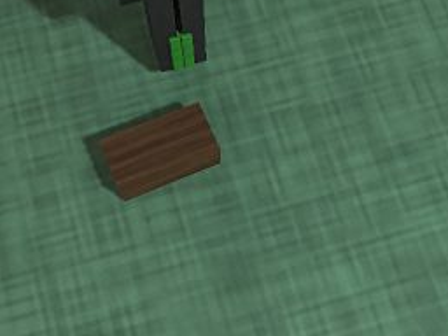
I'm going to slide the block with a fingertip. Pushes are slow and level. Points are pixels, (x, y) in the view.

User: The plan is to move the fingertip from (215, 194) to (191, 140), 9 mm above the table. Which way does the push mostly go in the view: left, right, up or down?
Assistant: up

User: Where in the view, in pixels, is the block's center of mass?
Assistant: (161, 152)

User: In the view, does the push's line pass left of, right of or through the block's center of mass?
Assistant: Right of it

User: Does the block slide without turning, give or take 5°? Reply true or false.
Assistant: false
